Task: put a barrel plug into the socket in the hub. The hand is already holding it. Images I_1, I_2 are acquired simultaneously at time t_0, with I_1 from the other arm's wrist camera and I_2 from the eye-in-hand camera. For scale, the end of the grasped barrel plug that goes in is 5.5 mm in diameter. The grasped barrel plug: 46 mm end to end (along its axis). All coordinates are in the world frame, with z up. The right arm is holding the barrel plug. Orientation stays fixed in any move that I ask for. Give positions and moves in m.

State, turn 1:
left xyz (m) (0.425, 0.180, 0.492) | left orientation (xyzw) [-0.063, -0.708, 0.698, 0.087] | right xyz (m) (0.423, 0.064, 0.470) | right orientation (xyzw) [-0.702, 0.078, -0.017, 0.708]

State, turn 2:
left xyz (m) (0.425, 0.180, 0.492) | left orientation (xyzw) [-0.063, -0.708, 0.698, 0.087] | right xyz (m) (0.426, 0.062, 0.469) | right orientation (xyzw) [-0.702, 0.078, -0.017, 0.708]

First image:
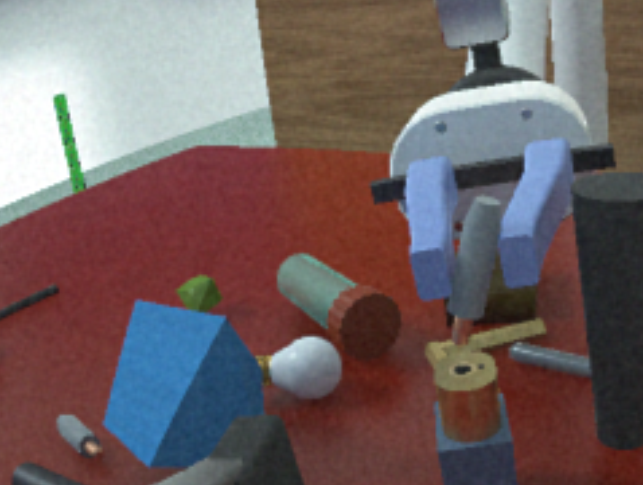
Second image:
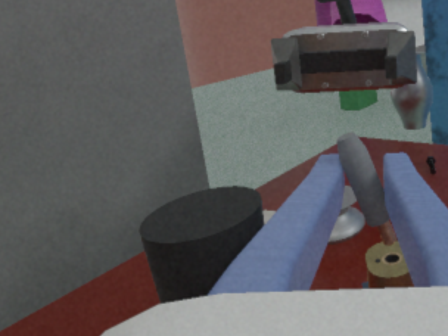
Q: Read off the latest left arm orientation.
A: [-0.063, -0.708, 0.698, 0.087]
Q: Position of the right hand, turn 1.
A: (0.423, 0.064, 0.470)
